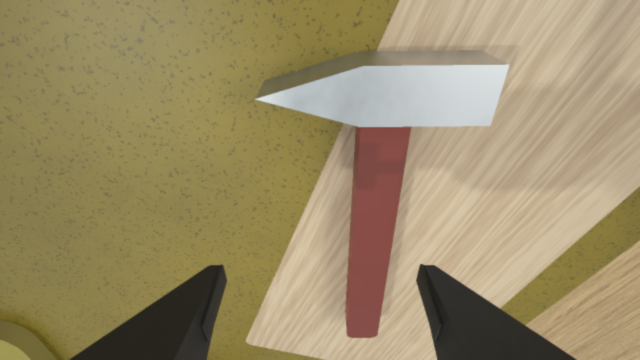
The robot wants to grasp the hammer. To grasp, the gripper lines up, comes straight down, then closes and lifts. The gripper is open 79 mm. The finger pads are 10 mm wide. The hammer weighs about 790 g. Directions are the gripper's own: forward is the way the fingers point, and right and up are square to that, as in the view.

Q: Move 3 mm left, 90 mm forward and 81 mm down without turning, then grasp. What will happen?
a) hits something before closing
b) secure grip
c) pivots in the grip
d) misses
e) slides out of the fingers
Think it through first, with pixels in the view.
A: Open fingertips: (267, 250) and (367, 249)
Their height above the table: 7 mm
Way in: a finger hits the hammer at (371, 260).
Answer: a
